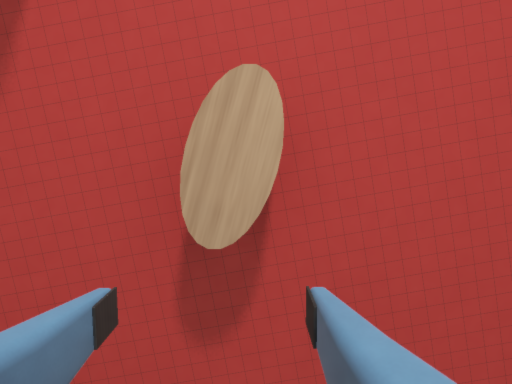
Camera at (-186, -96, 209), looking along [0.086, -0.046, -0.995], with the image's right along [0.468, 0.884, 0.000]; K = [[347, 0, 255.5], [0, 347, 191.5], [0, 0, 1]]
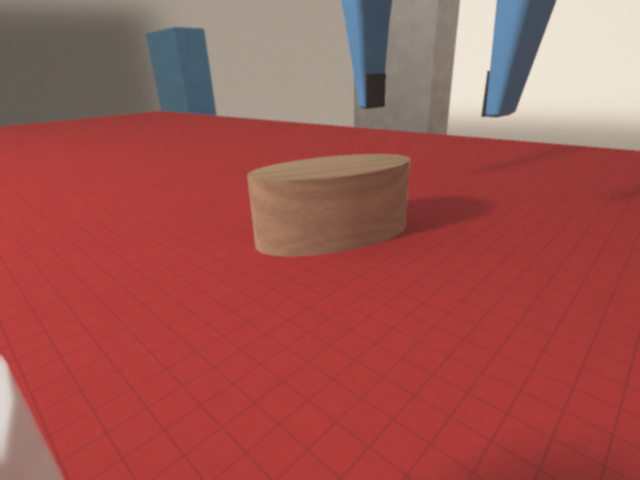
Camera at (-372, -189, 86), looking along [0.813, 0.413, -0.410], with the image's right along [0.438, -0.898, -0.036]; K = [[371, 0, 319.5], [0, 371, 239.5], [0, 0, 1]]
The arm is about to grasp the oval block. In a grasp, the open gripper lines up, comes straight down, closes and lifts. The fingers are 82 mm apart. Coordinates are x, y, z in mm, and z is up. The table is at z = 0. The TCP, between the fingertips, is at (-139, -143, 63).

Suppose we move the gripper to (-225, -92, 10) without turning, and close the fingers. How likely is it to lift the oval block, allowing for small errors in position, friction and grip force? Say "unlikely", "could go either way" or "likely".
could go either way
